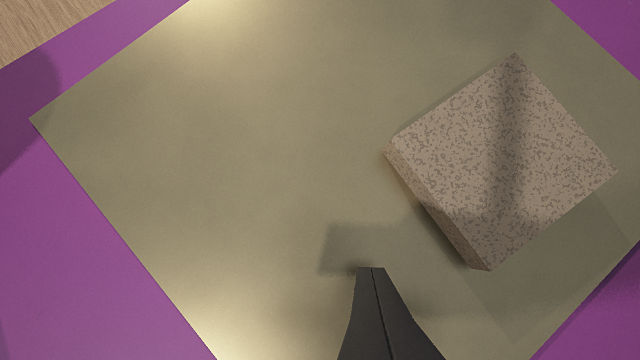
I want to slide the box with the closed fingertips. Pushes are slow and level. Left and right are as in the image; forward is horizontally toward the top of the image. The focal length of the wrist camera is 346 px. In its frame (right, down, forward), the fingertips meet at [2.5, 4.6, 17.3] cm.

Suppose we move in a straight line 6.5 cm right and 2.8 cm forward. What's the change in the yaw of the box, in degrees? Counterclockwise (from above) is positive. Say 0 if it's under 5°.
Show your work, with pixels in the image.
The push goes from [369, 271] to [493, 215].
In the image, it goes mostly right.
The center of mass is at [493, 160]. Projected to the push's height, it's at [497, 158].
The push's line passes below the center of mass.
Pushing right, below the center of mass, turns it counterclockwise.
Answer: 19
